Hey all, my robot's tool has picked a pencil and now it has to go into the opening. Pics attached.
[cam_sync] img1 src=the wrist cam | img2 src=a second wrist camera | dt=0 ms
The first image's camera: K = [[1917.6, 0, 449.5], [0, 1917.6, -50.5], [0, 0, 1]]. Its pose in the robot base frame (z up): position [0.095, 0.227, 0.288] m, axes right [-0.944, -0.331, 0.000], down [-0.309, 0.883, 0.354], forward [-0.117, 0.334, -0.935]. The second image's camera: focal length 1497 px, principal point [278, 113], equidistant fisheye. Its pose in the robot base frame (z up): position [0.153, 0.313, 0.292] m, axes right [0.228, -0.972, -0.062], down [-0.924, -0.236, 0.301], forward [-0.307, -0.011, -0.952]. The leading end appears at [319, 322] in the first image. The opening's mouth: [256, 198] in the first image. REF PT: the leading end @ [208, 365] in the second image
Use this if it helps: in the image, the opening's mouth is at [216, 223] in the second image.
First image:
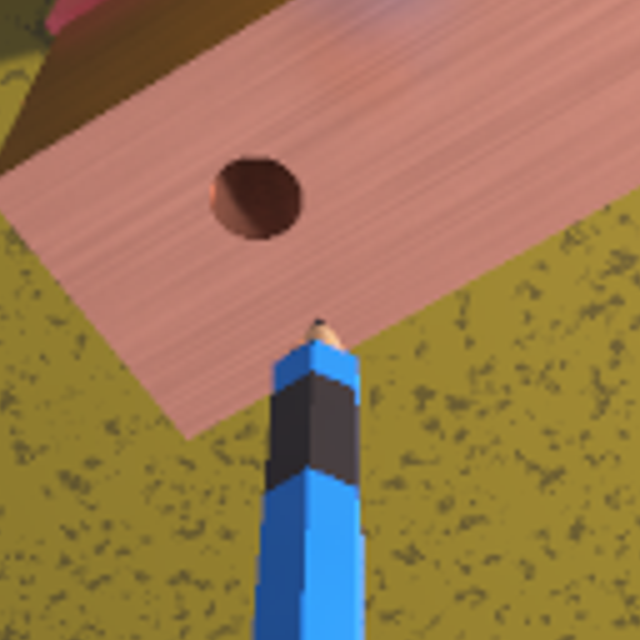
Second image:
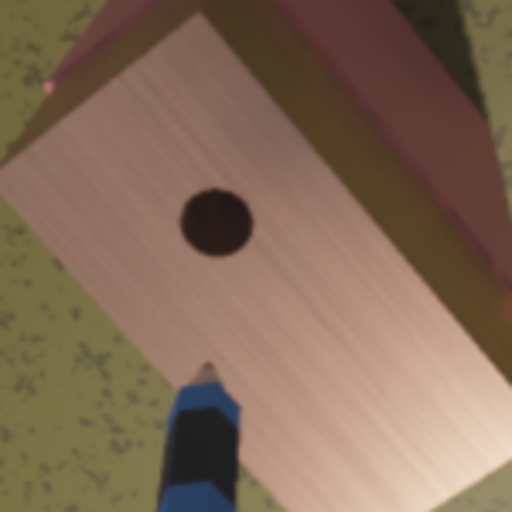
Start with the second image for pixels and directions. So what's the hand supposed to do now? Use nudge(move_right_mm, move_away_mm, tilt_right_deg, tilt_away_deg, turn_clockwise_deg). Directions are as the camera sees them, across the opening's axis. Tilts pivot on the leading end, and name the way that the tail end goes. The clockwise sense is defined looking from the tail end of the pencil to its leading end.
nudge(-3.1, -6.8, -4, -2, 0)
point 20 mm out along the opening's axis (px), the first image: [234, 310]
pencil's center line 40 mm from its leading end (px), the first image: [308, 626]
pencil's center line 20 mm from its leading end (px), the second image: [199, 467]
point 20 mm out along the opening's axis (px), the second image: [198, 291]
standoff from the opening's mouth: 23 mm
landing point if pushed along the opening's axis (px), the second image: [228, 279]
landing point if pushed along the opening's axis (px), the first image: [334, 193]
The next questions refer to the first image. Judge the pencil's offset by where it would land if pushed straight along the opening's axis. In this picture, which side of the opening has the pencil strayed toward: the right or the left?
It has strayed toward the right.
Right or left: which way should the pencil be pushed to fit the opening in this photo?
It should be pushed to the left.
